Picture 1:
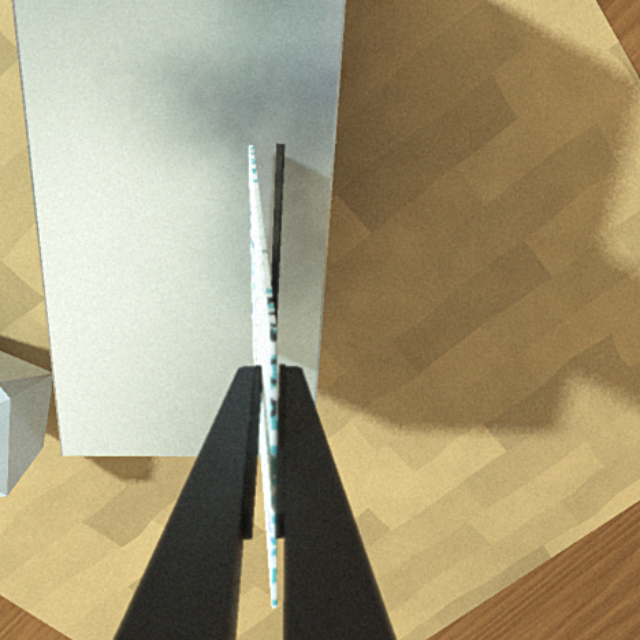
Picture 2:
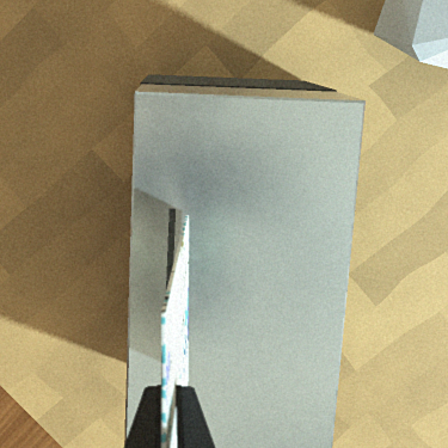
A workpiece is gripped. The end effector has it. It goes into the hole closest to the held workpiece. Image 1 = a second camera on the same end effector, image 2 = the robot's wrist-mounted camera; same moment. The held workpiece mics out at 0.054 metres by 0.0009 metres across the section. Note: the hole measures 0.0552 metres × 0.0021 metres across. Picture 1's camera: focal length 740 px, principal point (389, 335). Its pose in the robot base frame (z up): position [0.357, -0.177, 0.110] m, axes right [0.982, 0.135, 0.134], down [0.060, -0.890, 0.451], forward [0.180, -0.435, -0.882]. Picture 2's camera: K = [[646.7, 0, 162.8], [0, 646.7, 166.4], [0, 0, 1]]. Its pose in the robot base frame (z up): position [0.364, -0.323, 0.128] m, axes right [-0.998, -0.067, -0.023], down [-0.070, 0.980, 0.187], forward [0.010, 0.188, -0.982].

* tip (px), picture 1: (253, 253)
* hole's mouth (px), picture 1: (276, 253)
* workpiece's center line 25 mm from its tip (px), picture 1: (257, 299)
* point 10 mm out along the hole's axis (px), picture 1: (276, 267)
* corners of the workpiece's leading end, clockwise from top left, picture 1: (249, 150), (253, 151), (256, 342), (253, 342)
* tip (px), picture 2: (186, 298)
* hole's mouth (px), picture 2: (169, 291)
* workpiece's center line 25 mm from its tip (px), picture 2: (182, 328)
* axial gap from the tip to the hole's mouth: 3.0 mm
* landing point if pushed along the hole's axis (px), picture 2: (186, 295)
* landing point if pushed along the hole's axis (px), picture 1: (253, 248)

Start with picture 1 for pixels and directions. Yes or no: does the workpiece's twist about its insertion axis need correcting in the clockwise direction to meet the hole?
Yes

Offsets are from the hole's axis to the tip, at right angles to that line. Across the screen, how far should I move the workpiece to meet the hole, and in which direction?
5.7 mm to the right

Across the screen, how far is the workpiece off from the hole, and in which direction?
5.7 mm to the left

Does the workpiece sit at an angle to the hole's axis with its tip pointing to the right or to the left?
left

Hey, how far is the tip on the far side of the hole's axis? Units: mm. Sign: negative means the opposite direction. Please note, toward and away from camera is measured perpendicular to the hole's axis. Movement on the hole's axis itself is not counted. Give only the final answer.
-0.8

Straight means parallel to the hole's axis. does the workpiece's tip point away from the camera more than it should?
no

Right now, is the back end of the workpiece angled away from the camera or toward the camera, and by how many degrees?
Away from the camera, 3 degrees

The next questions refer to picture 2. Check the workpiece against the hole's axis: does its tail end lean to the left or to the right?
left
